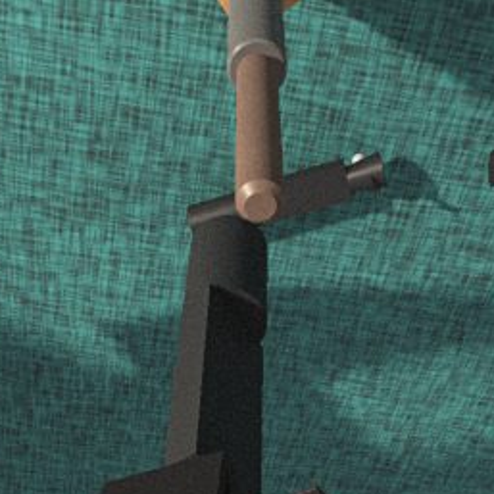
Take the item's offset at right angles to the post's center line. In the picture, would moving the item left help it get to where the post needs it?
No
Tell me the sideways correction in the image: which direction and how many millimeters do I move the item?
Right, 5.6 mm
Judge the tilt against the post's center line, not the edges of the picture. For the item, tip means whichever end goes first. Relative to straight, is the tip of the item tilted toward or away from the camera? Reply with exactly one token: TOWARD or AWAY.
AWAY
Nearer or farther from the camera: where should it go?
nearer
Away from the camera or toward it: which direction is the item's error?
Away from the camera.
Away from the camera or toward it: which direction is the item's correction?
Toward the camera.
